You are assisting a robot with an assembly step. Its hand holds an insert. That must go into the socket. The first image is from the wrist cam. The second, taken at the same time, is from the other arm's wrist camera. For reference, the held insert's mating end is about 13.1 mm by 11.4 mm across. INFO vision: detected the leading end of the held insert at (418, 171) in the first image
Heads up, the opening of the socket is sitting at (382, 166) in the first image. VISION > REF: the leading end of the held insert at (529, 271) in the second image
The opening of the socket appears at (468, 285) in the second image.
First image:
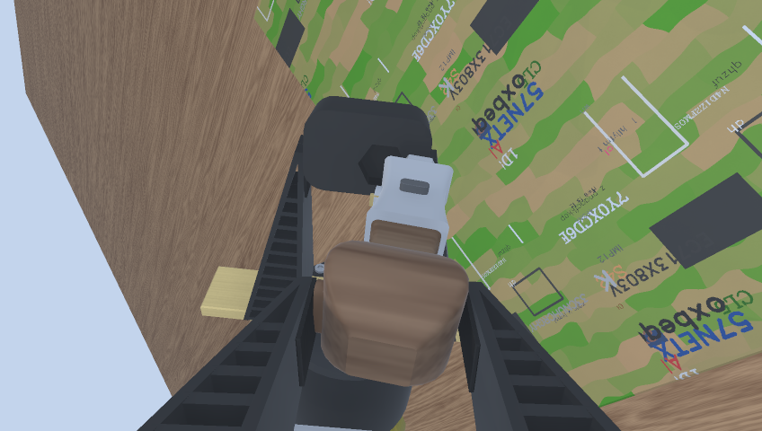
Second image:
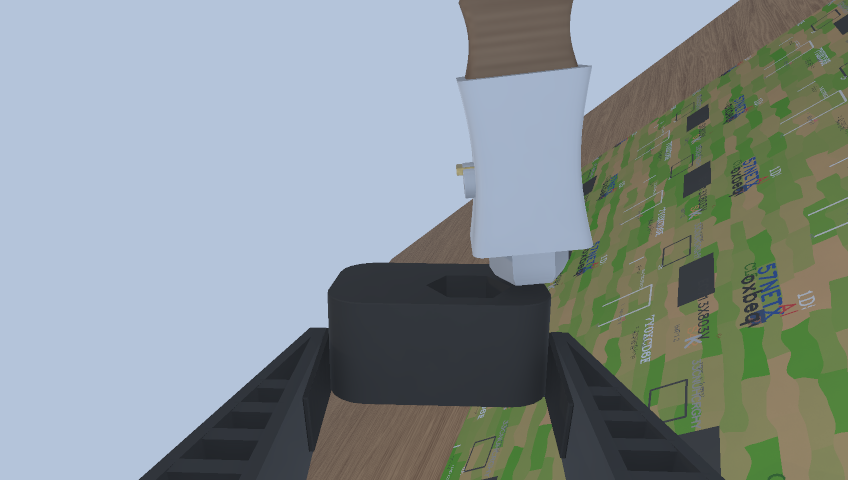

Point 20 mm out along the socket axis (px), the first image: (380, 194)
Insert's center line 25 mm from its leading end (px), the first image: (408, 220)
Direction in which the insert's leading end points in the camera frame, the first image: [0.16, -0.55, 0.82]
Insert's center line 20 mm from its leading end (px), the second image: (523, 154)
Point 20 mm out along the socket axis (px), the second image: (471, 167)
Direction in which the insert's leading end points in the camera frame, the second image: [0.11, 0.94, 0.33]
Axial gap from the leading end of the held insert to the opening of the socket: 2.5 mm
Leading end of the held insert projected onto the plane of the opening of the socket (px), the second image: (528, 286)
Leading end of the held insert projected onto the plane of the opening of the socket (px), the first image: (417, 168)

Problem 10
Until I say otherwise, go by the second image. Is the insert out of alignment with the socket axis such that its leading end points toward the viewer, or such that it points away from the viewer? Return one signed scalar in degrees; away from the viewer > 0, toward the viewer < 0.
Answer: 8

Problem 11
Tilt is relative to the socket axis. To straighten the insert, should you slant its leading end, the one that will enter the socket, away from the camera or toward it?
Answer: toward

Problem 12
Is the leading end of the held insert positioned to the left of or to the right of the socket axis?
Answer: Right

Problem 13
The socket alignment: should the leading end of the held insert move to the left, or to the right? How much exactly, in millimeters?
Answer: 10.1 mm left

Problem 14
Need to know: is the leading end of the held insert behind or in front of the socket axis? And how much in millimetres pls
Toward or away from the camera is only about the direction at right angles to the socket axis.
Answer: 1.7 mm behind

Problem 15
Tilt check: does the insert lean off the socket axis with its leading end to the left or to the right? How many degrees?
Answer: 6 deg right

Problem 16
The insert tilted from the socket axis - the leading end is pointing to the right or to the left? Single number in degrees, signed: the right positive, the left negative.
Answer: 6
